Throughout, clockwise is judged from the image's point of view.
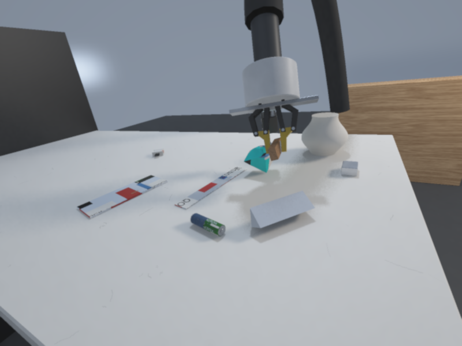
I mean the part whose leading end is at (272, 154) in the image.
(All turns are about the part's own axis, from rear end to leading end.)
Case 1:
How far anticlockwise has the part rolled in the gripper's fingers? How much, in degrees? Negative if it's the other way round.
10

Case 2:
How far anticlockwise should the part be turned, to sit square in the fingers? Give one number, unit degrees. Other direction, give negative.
-10
